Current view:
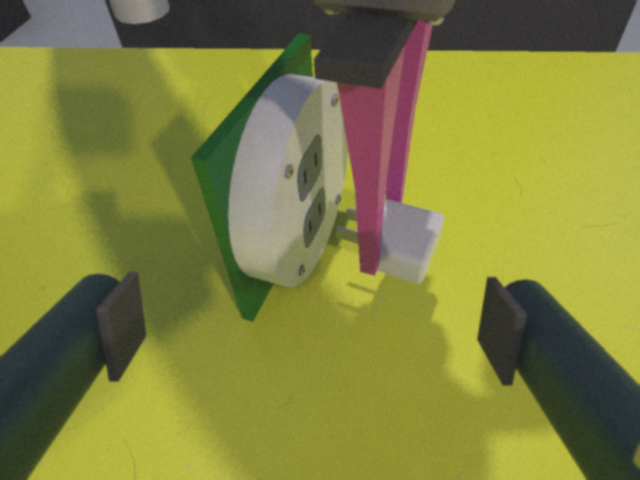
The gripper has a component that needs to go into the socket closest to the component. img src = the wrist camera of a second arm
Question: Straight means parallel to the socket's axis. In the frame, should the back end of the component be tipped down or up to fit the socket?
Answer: up
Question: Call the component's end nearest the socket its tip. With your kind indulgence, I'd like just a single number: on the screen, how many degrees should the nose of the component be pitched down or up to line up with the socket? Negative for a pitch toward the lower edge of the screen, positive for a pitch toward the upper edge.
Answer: -3°
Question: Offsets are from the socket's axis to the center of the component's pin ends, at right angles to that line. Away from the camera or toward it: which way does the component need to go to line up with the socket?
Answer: away
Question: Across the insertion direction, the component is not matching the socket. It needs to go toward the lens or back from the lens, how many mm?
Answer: Back from the lens, 5.7 mm.
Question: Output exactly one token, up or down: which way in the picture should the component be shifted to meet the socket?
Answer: down
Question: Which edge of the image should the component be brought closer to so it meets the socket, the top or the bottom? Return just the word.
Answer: bottom
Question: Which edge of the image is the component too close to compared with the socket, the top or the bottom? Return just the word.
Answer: top
